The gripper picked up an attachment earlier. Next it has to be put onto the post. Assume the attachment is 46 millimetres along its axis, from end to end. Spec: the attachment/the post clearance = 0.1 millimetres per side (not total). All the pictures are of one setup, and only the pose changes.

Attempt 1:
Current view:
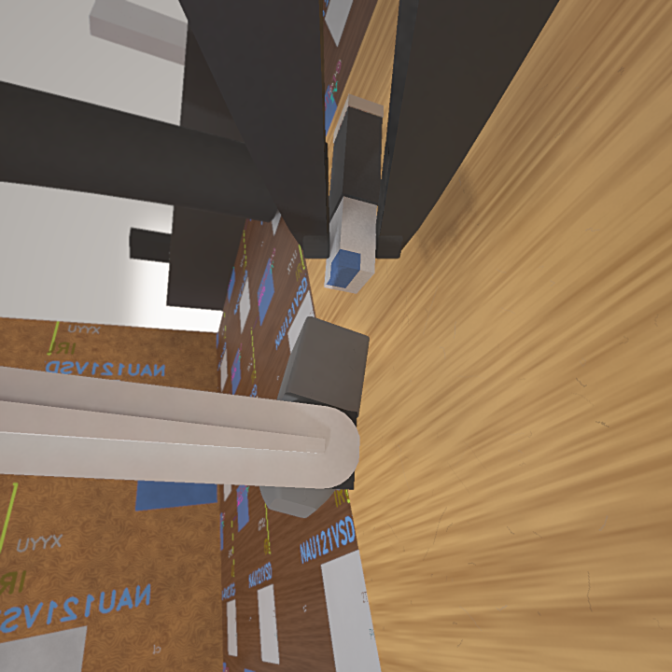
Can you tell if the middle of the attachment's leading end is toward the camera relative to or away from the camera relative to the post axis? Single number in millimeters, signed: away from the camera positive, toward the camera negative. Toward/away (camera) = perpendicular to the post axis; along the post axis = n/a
-1.5

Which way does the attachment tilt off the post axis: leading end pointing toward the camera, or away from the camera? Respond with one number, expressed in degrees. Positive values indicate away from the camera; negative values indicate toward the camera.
19

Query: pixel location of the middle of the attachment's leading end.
[327, 347]

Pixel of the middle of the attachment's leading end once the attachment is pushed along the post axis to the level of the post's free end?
[332, 277]

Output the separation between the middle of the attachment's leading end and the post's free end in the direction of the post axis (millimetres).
23.4

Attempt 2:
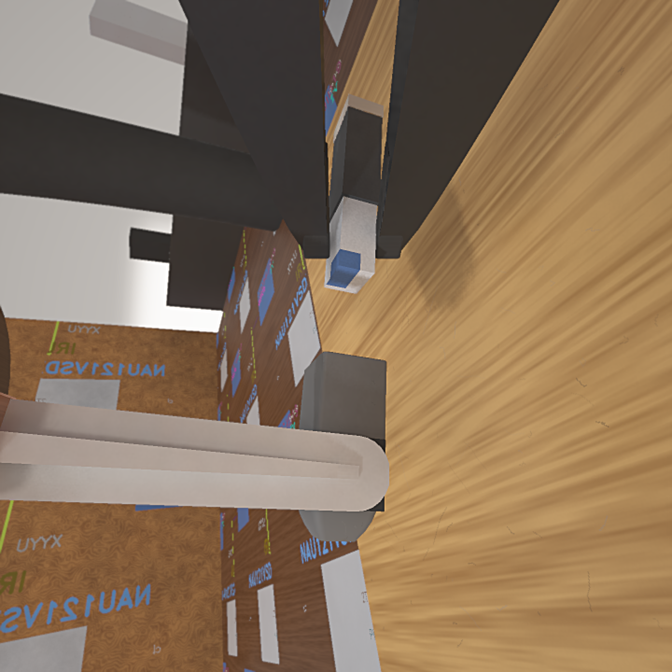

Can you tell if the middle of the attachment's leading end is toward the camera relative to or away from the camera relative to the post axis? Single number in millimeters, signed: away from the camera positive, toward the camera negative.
0.0

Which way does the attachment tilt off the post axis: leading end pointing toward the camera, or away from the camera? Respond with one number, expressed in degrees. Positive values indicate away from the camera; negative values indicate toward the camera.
0

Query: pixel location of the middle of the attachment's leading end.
[343, 365]

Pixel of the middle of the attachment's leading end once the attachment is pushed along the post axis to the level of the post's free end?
[348, 280]

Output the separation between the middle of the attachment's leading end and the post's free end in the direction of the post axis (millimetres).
28.0

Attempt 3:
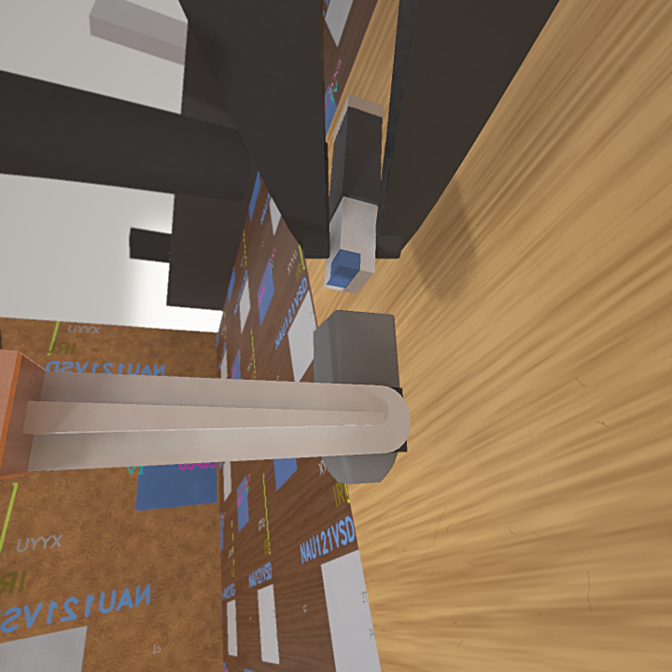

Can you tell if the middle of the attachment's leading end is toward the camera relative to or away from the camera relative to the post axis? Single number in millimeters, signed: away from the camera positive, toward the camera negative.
0.4

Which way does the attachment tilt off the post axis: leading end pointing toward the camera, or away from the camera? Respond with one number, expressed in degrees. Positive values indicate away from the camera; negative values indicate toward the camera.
-4

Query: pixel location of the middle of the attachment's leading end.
[351, 323]

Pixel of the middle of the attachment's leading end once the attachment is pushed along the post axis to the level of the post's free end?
[353, 281]

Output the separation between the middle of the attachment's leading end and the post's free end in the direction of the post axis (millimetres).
14.6

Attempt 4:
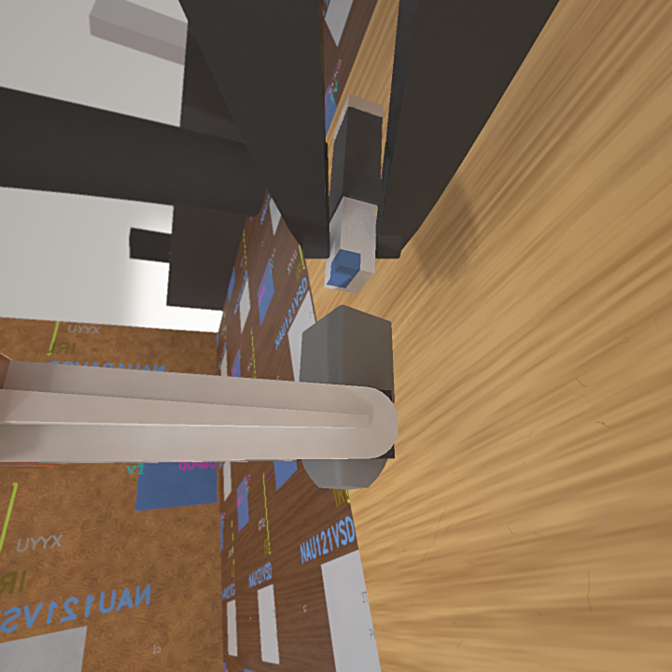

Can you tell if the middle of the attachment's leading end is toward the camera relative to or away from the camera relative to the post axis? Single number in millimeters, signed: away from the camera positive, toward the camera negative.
-0.1

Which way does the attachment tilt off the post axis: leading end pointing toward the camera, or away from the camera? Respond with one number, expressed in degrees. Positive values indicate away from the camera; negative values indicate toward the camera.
6

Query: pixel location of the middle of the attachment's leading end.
[345, 327]

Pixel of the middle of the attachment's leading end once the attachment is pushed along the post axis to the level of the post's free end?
[348, 280]

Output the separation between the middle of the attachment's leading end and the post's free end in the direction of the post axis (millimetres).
16.1

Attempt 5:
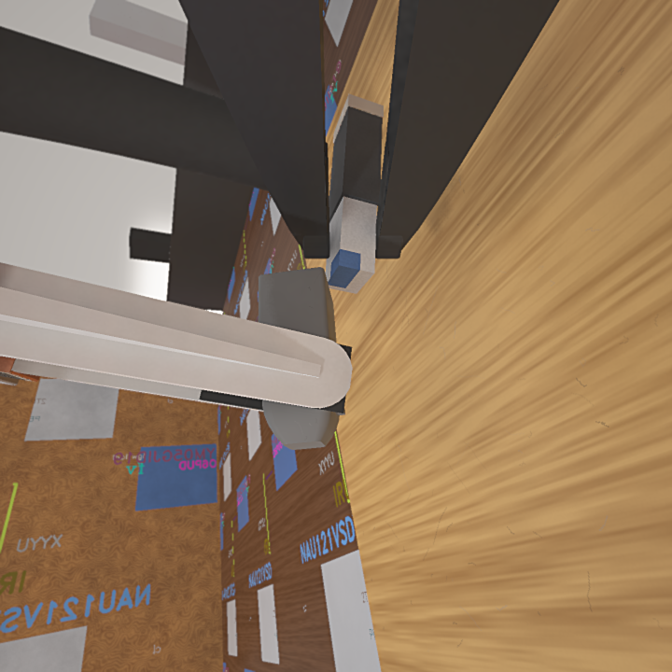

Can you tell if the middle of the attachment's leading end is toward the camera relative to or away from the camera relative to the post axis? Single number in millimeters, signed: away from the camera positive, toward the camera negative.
-3.9

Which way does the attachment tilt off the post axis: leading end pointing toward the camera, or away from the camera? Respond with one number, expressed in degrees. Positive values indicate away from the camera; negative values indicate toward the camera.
5

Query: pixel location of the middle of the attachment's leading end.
[298, 290]

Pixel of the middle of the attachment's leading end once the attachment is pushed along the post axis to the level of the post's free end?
[300, 270]

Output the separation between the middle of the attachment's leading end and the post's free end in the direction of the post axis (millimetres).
7.0

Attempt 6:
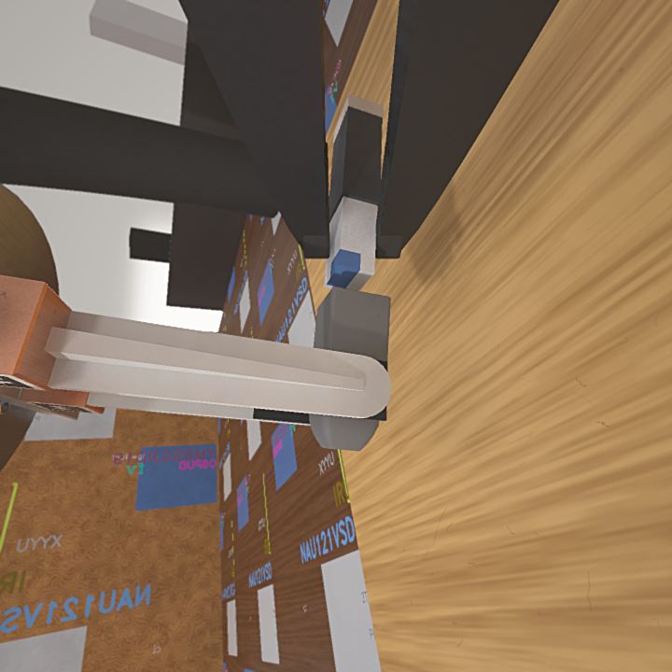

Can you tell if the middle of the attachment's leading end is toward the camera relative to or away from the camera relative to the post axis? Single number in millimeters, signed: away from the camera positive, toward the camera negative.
4.2

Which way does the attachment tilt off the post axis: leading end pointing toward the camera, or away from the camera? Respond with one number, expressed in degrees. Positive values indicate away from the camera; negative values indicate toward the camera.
-5

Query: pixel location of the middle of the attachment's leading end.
[351, 303]

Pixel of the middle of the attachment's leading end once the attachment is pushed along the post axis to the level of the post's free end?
[352, 286]

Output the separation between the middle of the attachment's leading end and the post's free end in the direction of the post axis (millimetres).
5.9

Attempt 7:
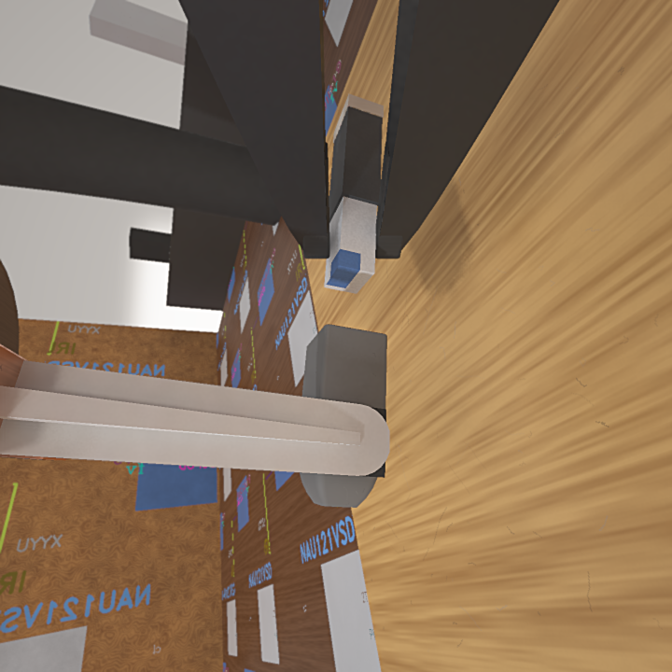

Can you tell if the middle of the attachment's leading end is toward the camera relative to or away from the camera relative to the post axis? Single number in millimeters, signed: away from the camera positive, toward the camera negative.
0.0

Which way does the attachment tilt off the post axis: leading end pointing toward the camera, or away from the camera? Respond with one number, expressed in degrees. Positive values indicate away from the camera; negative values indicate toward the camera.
0

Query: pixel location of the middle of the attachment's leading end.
[344, 340]

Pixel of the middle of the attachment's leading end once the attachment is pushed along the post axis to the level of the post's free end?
[348, 280]

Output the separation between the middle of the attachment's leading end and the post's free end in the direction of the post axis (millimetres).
20.3

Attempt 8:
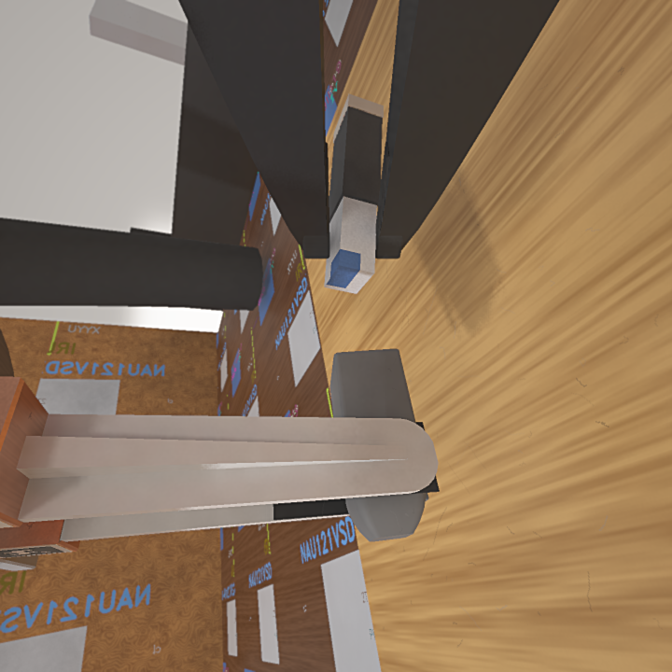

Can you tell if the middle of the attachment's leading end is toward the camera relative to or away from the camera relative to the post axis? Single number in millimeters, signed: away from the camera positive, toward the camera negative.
2.9

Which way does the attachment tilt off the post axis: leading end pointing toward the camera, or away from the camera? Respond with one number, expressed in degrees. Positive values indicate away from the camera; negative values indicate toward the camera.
12

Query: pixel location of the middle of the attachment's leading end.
[362, 369]

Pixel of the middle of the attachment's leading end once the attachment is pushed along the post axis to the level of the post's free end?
[365, 285]

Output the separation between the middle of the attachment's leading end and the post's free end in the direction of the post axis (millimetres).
28.0
